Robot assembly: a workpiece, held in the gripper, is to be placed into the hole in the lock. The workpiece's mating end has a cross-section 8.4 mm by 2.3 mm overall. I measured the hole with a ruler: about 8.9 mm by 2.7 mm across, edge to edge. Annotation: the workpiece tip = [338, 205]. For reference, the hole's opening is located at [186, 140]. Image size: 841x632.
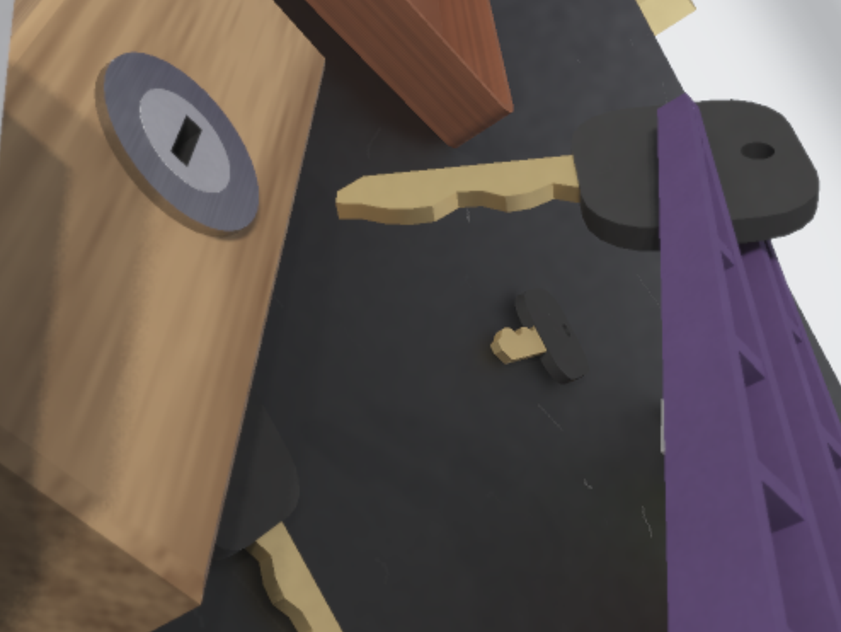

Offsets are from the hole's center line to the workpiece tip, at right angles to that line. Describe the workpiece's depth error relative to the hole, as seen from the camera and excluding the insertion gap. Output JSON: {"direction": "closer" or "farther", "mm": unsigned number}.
{"direction": "farther", "mm": 3}
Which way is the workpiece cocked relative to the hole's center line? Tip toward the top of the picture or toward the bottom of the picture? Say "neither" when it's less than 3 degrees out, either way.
Up
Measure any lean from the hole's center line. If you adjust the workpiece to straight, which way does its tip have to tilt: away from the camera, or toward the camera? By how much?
Away from the camera, 12.6 degrees
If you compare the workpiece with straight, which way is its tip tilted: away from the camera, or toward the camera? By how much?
Toward the camera, 12.6 degrees
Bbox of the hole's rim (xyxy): [170, 114, 202, 167]
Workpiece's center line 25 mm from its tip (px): [543, 184]
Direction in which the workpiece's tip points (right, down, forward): [-0.99, 0.10, 0.01]
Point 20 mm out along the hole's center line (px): [314, 49]
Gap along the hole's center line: 0.010 m
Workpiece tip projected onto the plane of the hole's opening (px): [276, 244]
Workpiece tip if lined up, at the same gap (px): [248, 96]
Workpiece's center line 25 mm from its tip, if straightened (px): [506, 95]
